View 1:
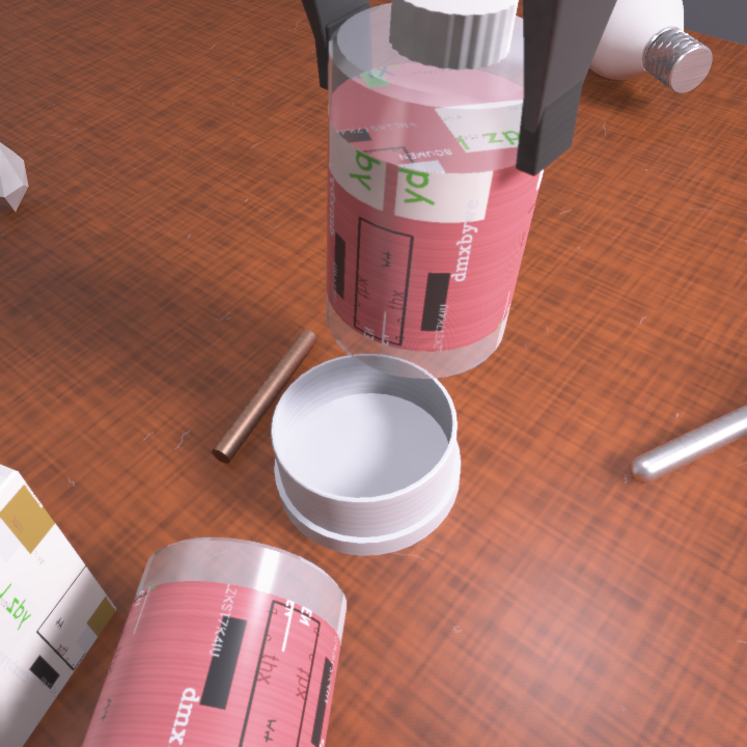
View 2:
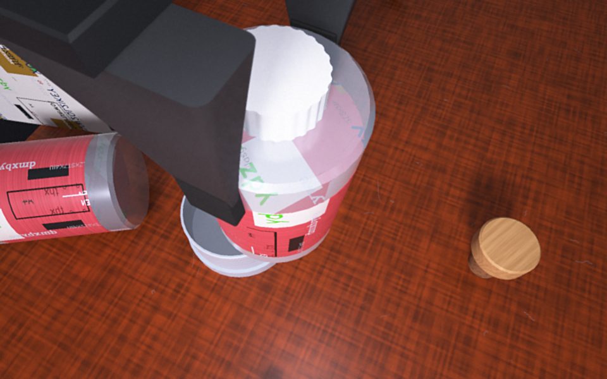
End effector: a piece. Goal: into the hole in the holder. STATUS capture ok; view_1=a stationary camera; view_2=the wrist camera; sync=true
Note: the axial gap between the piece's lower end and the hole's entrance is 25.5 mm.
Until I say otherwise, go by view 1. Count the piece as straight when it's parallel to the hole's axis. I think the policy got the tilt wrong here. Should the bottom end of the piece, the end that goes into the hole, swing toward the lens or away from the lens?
away
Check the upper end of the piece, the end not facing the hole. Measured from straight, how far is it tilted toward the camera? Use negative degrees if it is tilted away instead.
-2°
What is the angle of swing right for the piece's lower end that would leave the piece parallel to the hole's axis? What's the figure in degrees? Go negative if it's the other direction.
6
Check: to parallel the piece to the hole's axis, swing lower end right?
yes
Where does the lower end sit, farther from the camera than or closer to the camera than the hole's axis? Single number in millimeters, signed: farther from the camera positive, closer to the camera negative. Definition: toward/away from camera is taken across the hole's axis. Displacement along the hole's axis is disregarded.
21
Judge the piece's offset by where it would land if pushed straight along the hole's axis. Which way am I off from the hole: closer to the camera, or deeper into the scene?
Deeper into the scene.
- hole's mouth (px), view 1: (363, 421)
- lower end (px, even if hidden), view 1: (414, 318)
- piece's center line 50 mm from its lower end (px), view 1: (431, 183)
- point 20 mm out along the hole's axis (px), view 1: (359, 381)
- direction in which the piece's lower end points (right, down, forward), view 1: [-0.05, 0.69, 0.72]
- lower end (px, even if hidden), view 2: (276, 205)
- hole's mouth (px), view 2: (235, 205)
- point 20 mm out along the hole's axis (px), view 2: (228, 189)
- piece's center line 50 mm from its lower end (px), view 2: (276, 159)
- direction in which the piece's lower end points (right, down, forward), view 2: [-0.06, 0.38, 0.92]
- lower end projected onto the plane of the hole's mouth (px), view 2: (279, 225)
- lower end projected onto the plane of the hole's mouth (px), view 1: (415, 370)
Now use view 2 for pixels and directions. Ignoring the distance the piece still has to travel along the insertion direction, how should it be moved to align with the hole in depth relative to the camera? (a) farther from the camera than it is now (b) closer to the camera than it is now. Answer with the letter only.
a
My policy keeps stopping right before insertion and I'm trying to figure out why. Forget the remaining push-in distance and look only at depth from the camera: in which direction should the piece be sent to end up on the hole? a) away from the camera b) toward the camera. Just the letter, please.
a
